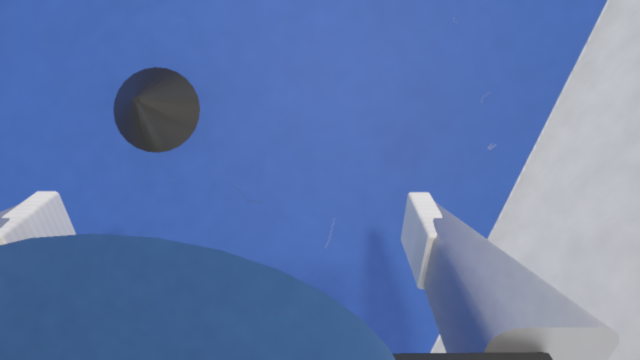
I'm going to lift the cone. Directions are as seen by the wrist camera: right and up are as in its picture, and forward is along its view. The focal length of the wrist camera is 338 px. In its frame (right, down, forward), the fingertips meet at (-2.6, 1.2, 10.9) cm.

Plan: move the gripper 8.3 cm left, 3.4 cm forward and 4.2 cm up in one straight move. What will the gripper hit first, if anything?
Nothing

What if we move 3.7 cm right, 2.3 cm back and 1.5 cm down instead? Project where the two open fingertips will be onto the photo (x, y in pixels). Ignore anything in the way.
(147, 287) and (568, 286)

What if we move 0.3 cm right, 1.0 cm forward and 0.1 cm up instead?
(100, 210) and (405, 210)
